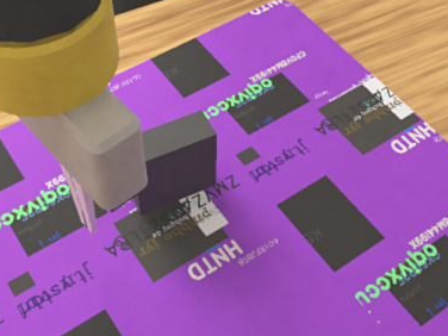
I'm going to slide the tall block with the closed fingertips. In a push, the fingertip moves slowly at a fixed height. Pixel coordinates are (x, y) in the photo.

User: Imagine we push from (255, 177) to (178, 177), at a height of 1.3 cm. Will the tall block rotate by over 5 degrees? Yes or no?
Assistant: Yes
